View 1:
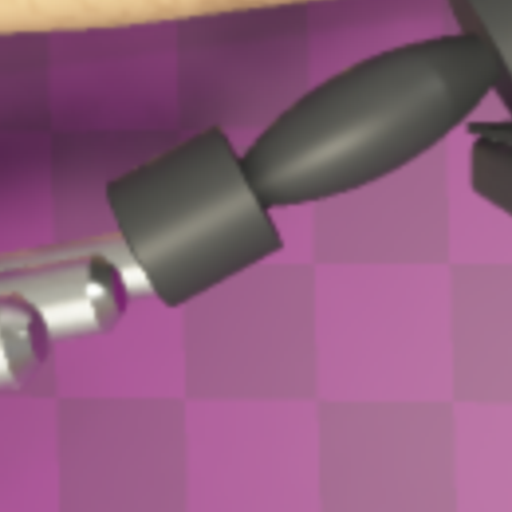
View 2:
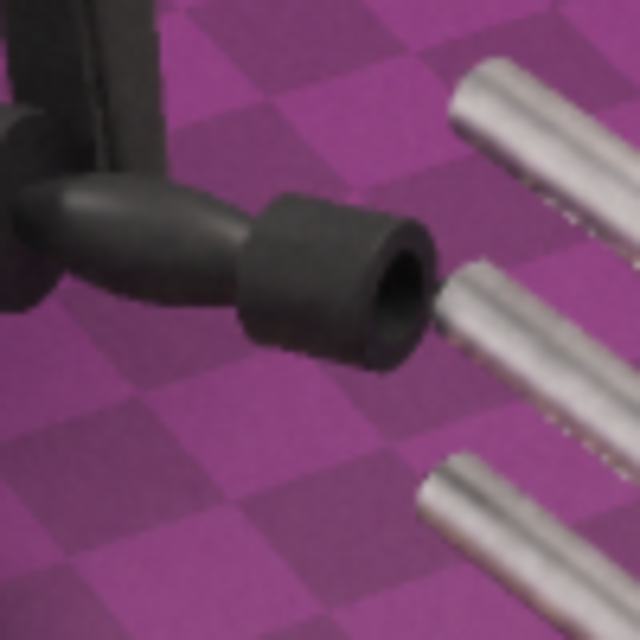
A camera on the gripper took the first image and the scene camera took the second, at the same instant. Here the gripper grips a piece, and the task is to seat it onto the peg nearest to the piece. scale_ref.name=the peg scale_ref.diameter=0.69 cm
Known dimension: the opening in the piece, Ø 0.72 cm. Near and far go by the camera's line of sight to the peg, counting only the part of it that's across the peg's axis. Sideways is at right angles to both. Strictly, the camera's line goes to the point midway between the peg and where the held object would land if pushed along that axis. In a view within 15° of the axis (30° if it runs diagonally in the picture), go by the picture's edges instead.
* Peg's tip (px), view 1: (119, 290)
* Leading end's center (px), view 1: (138, 246)
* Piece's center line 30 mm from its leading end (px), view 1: (441, 80)
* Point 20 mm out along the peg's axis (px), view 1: (343, 250)
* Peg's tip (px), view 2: (452, 290)
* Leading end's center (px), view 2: (399, 296)
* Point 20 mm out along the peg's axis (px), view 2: (282, 162)
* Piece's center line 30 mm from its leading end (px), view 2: (76, 223)
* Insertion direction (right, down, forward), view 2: [0.63, 0.52, -0.58]
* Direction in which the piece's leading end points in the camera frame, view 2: [0.82, 0.21, -0.53]
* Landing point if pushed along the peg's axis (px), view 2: (419, 310)
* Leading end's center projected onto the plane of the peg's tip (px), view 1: (113, 251)
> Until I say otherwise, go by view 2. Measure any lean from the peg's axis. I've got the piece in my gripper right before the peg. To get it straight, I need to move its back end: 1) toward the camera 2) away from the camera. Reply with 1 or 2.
2
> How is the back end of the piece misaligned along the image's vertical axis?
Tilted down
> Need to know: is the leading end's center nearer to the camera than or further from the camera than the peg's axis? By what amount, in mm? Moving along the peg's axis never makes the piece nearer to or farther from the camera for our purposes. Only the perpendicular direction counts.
Nearer, 2 mm
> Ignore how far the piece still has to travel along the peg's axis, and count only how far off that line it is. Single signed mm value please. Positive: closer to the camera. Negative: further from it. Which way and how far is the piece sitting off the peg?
2
